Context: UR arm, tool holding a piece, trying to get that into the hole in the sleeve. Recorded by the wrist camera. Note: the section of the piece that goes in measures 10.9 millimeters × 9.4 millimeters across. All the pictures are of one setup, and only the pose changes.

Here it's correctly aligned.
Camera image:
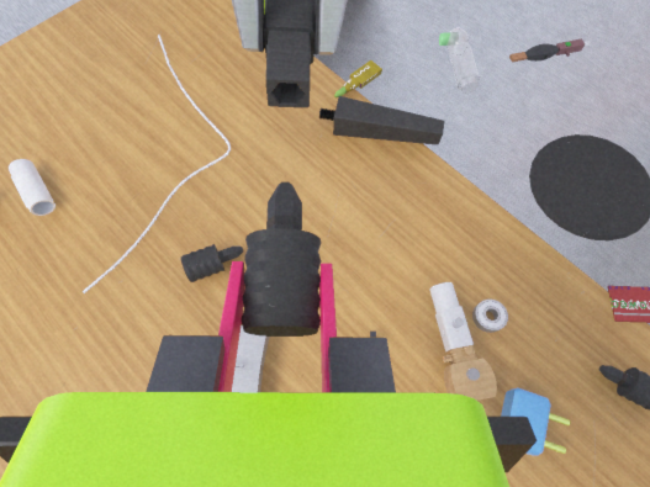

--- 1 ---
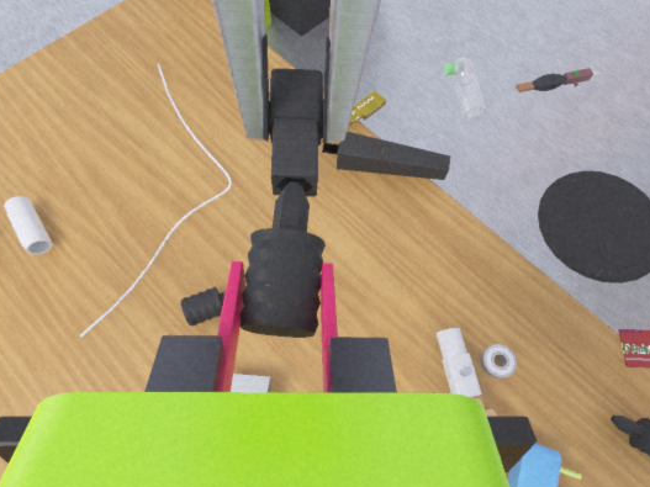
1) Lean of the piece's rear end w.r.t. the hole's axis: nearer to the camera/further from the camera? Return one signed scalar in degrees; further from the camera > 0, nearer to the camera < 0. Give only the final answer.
+0.4
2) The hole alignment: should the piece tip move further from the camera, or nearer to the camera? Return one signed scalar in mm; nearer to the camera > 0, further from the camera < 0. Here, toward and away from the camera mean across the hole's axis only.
-1.9
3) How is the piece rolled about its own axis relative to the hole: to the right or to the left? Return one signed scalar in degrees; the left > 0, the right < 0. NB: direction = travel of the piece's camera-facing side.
0.0
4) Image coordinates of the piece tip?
(294, 185)
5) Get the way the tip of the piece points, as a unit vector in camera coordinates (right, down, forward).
[0.08, -0.95, 0.29]

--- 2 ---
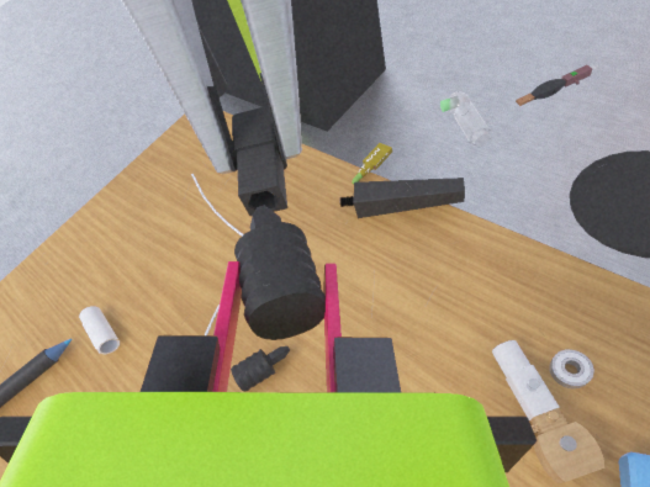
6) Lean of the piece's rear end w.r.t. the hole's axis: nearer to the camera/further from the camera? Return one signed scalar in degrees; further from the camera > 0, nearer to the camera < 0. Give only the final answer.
-13.0
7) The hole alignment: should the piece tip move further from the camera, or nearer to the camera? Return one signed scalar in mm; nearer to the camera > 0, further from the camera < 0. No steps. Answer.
-2.3
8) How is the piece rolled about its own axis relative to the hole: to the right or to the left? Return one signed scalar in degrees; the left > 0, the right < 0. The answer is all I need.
-0.5
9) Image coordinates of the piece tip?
(262, 210)
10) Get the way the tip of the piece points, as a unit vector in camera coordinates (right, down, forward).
[-0.24, -0.72, 0.65]

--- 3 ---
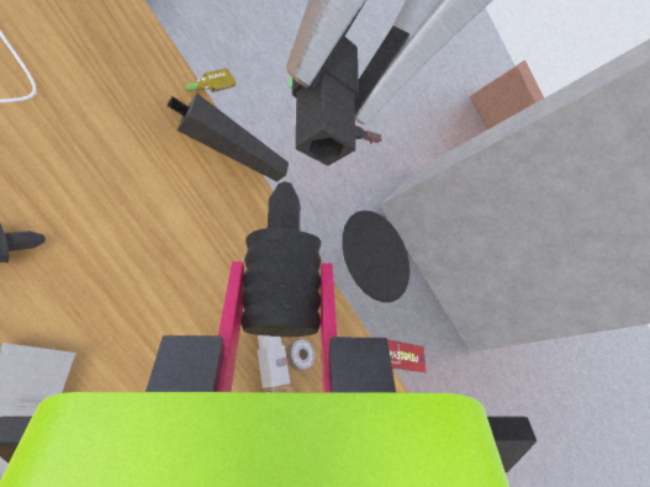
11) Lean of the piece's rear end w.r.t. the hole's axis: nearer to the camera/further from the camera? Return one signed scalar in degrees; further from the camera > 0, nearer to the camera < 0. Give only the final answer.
0.0
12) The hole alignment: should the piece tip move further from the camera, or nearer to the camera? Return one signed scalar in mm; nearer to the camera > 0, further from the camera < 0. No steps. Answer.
+6.6
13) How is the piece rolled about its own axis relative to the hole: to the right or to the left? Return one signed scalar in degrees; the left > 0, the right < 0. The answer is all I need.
+16.4
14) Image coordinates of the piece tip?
(285, 185)
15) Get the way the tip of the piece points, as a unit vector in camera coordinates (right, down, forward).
[0.00, -0.96, 0.29]
